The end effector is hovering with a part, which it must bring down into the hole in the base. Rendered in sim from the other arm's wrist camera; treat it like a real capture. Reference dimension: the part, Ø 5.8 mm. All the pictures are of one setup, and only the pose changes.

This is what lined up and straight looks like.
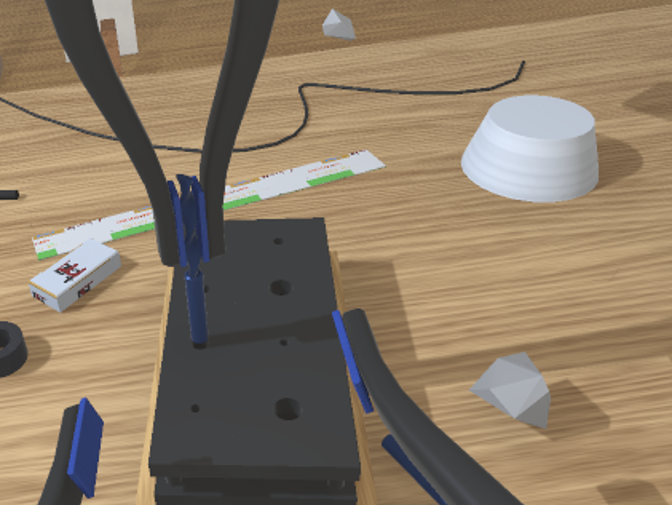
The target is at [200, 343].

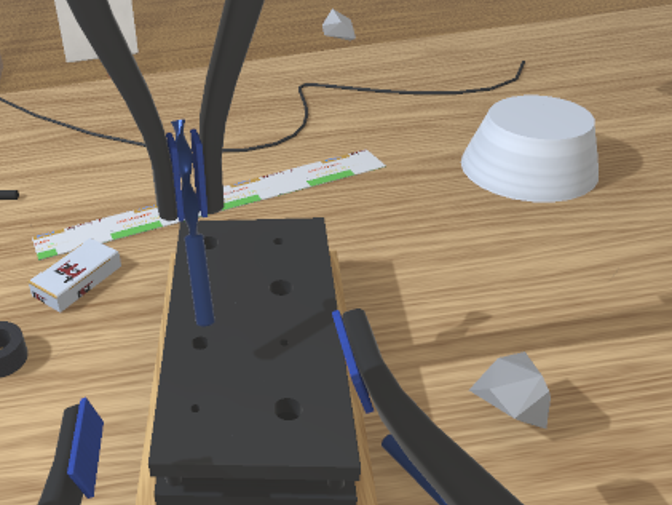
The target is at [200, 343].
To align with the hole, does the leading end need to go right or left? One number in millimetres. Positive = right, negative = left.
-2

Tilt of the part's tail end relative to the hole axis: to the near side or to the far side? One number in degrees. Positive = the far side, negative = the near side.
+29.1

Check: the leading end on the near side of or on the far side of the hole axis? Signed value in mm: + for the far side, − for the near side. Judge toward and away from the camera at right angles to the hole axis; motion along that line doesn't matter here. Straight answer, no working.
-9

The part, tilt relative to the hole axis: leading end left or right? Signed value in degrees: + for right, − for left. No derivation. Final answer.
+2.4

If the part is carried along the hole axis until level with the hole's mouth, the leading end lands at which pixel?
[209, 362]

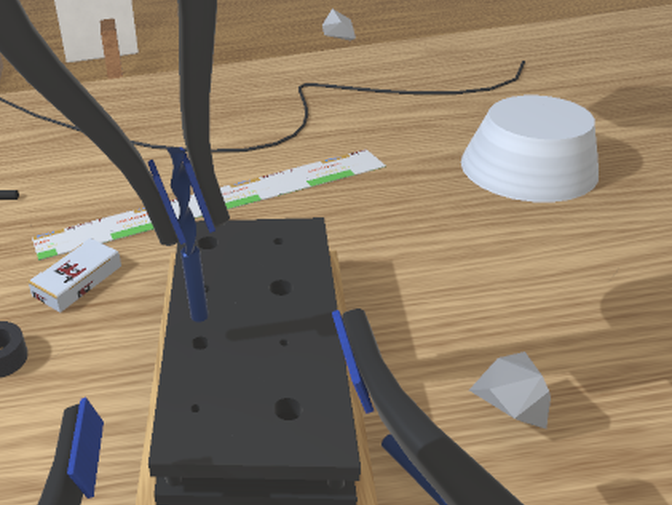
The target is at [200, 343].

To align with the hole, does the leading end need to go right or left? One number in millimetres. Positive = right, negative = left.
-1

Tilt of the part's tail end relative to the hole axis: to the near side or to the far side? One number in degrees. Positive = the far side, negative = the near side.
-0.3

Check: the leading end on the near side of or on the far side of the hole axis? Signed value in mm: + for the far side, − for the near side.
+2

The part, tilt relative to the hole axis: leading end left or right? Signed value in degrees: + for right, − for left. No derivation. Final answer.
+2.1

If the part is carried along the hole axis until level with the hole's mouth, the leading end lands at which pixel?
[202, 339]

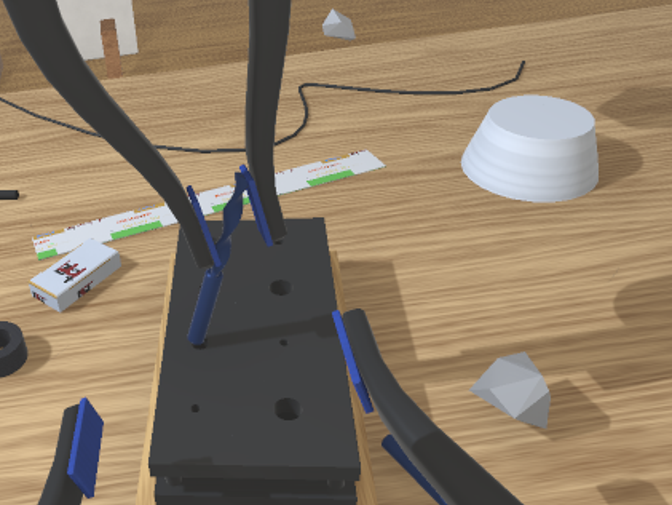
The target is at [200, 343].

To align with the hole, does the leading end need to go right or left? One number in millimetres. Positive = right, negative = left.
+2

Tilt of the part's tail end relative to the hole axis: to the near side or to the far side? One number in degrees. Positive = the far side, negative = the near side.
+2.7

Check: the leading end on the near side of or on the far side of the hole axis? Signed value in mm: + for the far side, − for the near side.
0

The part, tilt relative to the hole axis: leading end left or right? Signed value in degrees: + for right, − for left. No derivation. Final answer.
-17.0

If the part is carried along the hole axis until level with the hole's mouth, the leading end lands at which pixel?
[195, 344]

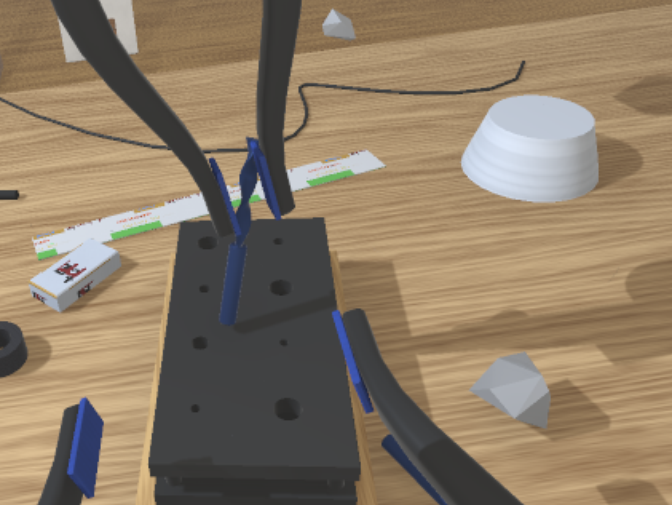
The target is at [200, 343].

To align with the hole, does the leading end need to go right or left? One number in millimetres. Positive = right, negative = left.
-9

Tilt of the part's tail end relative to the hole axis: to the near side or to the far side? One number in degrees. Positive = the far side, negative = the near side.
+15.8

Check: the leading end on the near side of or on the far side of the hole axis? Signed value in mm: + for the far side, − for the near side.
+5

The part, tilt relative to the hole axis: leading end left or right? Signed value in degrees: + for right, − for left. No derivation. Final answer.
-11.2

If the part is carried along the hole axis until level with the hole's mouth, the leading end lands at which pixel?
[227, 330]

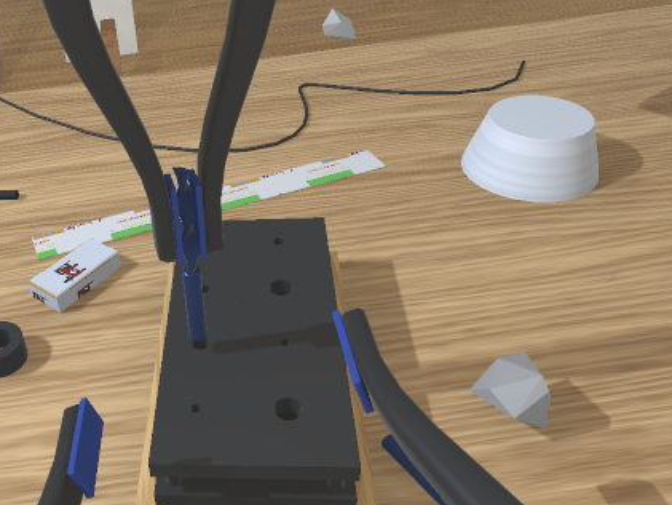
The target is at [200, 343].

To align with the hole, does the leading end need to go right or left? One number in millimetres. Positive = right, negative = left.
0

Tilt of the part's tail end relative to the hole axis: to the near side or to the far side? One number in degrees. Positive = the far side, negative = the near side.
+0.1

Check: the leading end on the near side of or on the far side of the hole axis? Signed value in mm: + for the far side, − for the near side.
-3

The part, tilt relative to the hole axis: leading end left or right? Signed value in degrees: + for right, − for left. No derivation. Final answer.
+0.1

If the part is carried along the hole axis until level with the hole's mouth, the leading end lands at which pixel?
[199, 350]

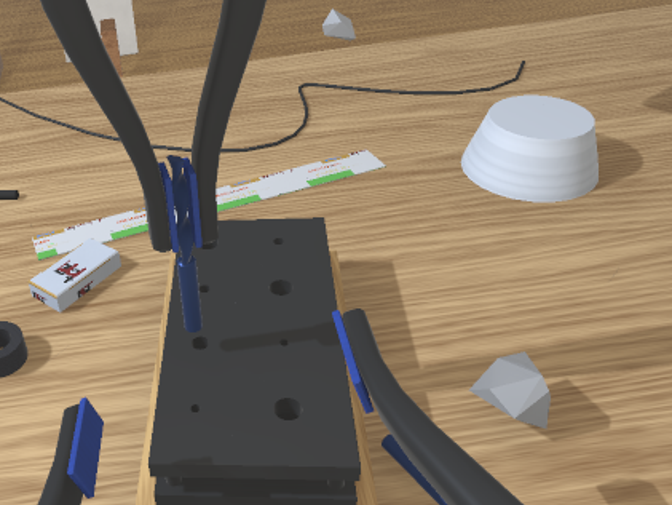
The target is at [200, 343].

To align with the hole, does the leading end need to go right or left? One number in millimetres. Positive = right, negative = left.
+2

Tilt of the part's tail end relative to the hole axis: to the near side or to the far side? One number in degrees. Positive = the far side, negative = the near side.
0.0

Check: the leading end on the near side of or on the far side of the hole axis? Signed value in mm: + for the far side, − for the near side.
-3

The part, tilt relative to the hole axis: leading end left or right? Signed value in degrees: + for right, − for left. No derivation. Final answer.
+0.2

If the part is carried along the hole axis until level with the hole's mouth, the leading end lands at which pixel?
[196, 349]

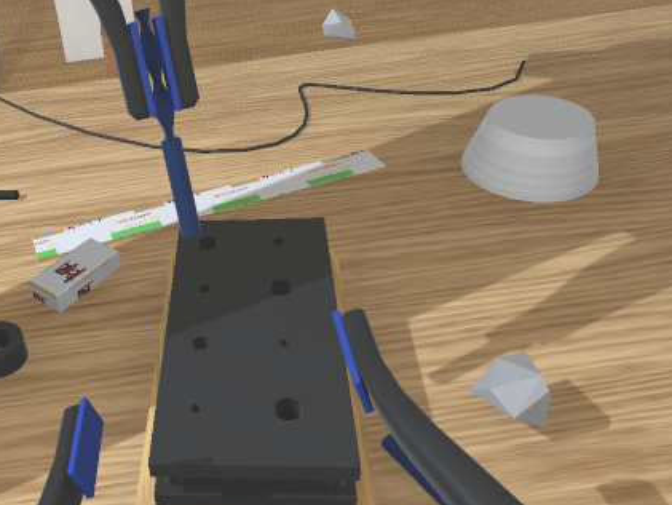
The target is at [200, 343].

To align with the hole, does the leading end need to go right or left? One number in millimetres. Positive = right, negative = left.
-1

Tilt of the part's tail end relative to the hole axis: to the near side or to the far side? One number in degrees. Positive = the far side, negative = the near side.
+20.3

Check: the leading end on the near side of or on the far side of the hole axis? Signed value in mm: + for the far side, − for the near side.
-4

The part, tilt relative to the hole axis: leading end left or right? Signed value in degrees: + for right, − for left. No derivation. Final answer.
+6.8

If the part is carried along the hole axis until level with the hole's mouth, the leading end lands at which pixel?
[203, 352]
